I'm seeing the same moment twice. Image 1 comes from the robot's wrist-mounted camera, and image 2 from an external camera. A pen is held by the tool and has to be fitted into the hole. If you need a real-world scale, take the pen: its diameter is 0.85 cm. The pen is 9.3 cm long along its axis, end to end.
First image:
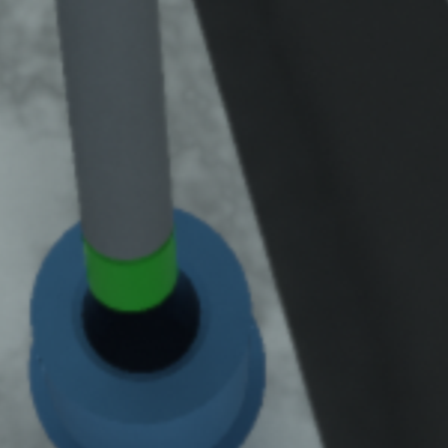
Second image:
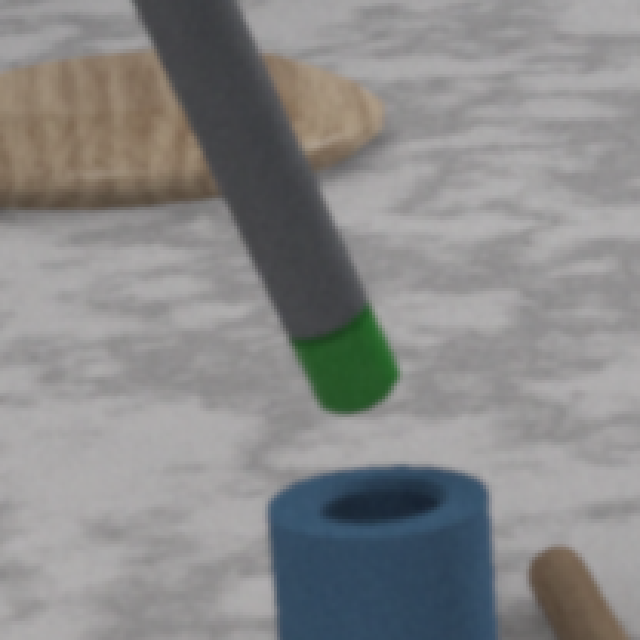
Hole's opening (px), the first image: [140, 311]
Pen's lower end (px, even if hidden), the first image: [132, 277]
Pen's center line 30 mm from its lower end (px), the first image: [114, 80]
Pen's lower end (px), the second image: [363, 396]
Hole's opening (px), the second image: [377, 500]
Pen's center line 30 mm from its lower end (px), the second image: [237, 117]
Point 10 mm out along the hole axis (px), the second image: [370, 400]
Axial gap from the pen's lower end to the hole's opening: 11 mm
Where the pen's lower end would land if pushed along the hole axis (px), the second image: [371, 503]
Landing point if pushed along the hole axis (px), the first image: [135, 302]
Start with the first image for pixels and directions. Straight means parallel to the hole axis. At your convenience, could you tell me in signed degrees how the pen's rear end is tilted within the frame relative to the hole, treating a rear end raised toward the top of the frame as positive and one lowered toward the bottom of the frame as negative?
+21°
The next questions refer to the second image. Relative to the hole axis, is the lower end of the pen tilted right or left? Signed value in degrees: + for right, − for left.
18
